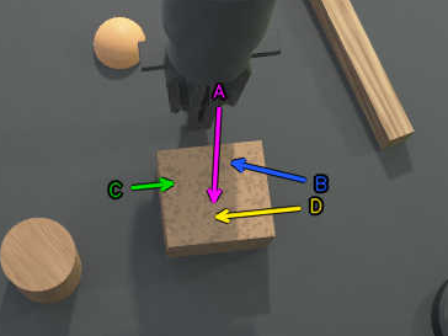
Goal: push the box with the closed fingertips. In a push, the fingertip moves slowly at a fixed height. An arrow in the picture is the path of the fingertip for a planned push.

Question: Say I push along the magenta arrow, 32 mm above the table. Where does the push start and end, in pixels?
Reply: From [219, 108] to [213, 200]

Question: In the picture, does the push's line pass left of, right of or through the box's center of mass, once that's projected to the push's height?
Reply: Through it

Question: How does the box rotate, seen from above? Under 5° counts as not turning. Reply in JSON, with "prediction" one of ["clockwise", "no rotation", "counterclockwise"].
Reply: {"prediction": "no rotation"}
